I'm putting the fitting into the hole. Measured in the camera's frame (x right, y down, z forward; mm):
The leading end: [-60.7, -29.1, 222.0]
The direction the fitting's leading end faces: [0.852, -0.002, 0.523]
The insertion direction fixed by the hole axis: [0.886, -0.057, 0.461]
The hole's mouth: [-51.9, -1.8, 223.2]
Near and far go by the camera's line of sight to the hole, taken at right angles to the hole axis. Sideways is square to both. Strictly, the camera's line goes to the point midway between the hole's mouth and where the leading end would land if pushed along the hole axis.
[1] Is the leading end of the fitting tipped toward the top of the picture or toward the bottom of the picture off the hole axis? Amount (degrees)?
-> 3° down
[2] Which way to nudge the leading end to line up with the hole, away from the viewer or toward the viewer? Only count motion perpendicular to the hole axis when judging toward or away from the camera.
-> toward
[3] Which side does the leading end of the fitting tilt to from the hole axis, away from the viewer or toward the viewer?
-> away
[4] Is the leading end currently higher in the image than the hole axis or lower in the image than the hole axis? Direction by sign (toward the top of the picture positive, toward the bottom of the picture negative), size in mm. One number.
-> 28
